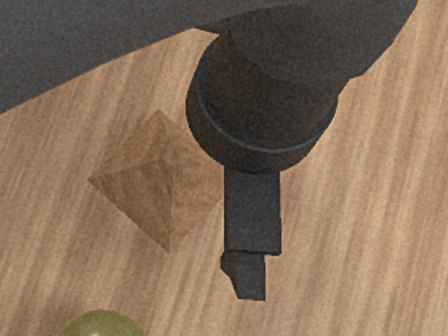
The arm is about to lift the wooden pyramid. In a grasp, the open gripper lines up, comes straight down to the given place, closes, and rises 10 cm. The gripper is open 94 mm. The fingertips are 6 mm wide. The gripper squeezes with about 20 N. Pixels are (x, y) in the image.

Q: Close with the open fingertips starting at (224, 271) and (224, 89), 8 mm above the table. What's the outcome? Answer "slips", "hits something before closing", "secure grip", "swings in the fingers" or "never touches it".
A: slips
